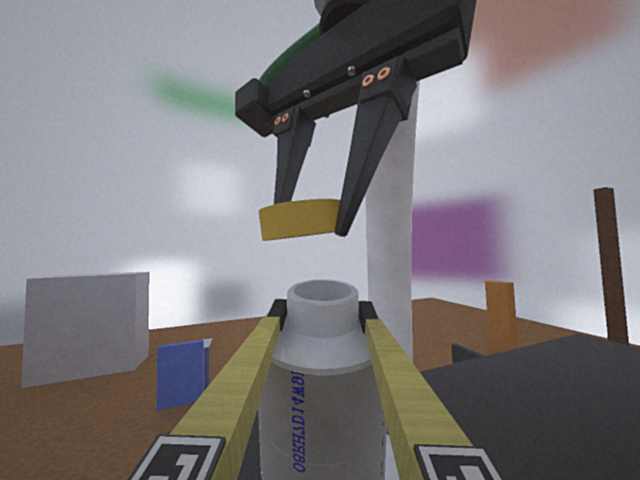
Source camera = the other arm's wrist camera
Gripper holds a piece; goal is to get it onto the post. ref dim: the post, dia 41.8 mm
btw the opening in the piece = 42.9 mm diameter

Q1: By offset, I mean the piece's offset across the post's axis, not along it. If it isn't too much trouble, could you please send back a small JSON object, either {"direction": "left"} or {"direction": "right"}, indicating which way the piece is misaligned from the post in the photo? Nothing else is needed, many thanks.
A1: {"direction": "left"}
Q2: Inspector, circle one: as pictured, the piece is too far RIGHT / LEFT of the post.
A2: Left
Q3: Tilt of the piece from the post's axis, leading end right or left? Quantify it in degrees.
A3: 7 deg right
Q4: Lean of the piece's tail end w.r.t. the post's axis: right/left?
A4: Left
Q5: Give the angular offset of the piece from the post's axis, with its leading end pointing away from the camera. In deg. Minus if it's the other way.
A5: -6
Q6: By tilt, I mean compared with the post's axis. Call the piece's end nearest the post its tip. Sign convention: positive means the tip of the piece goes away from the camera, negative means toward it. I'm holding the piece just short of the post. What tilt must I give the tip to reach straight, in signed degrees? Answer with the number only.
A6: 6
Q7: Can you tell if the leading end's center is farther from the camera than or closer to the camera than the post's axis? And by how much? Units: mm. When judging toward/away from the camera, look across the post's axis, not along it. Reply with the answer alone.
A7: 2 mm closer
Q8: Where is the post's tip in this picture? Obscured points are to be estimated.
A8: (322, 289)
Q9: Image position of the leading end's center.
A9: (304, 236)
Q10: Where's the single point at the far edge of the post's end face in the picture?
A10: (321, 279)
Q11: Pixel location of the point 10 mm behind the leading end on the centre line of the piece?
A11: (302, 218)
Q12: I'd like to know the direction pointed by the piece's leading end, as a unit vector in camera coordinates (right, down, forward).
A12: [0.13, 0.99, 0.01]
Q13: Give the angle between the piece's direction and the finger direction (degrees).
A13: 22
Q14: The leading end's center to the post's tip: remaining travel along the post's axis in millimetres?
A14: 32 mm
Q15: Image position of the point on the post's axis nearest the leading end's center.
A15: (322, 235)
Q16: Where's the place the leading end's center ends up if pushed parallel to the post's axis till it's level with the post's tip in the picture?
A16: (305, 291)
